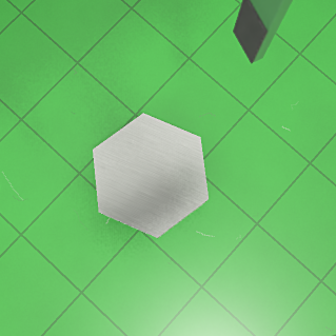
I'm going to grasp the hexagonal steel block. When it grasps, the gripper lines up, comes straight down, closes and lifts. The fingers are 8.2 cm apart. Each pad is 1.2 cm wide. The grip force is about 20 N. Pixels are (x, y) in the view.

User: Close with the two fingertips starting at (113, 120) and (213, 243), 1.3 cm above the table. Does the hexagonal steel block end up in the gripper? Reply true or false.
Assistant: true
